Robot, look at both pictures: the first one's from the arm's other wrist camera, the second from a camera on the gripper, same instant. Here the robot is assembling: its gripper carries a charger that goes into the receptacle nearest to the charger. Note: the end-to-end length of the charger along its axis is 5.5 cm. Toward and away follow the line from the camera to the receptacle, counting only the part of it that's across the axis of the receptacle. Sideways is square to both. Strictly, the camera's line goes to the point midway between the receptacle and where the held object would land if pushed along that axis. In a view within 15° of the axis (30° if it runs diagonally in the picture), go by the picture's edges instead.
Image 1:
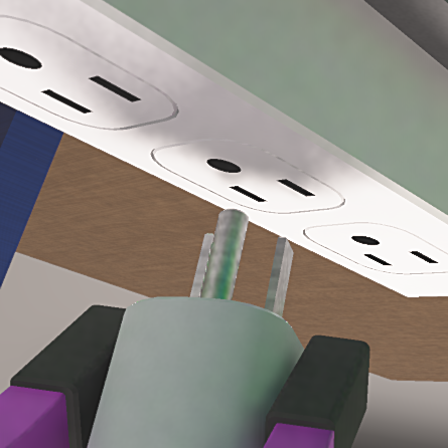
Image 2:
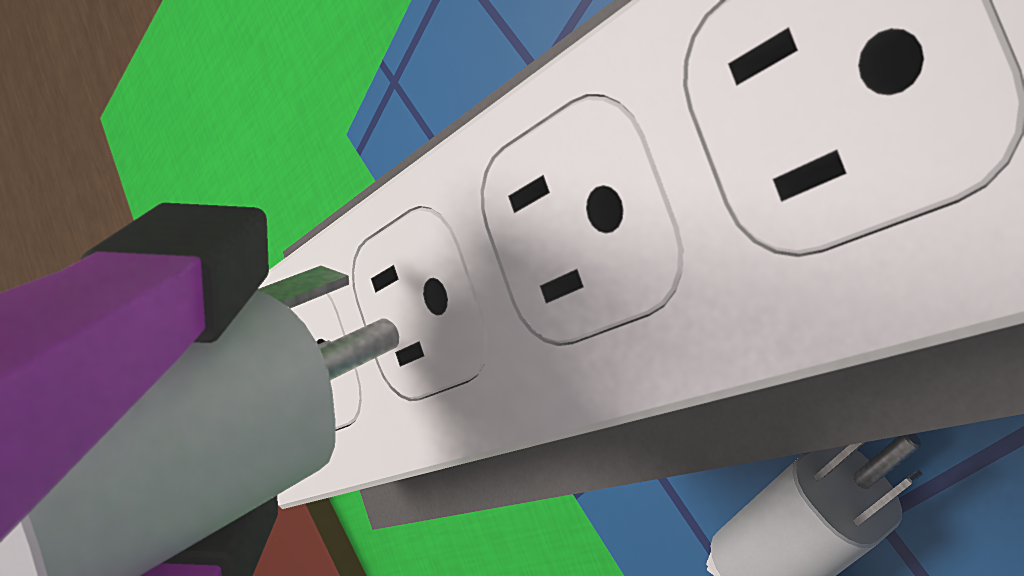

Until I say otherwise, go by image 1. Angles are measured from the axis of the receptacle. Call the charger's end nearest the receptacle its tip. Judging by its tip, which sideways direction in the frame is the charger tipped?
Left

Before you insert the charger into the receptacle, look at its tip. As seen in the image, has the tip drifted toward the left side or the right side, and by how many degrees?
The left side, 4 degrees

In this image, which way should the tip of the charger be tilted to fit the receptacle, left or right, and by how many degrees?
Right, 4 degrees

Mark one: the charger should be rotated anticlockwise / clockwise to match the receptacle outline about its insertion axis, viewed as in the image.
anticlockwise

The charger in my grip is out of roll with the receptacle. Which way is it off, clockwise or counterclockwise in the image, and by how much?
Clockwise, by 34°.

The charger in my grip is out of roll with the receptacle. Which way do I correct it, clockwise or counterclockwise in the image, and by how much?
Counterclockwise, by 34°.

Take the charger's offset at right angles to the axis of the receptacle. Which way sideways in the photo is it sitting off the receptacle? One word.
right

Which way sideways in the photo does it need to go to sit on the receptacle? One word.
left

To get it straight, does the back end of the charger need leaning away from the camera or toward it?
Away from the camera

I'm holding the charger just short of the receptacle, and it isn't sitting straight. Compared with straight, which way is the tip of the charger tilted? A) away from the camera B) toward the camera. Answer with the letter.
A

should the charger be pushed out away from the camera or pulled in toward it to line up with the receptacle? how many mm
pulled in toward the camera, 1 mm
